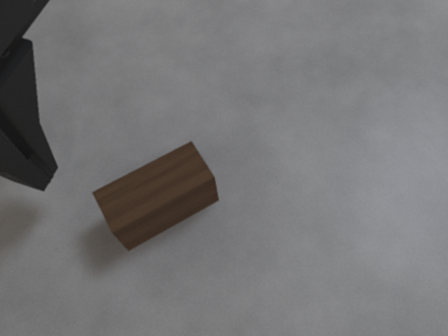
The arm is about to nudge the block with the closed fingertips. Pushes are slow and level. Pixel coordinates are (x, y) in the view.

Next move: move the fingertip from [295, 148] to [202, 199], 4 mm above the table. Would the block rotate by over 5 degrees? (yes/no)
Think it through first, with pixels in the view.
In the view, it goes mostly left.
The center of mass is at [159, 196]. Projected to the push's height, it's at [163, 204].
The push's line passes below the center of mass.
Pushing left, below the center of mass, turns it clockwise.
Answer: yes
